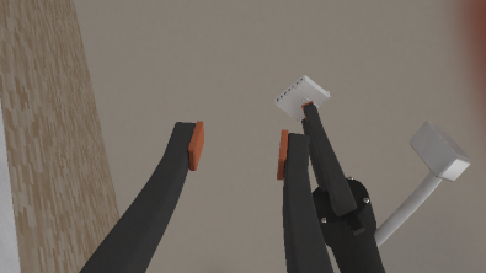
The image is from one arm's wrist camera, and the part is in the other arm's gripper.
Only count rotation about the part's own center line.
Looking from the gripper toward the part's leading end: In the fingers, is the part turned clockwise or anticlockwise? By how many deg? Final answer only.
anticlockwise, 17 degrees
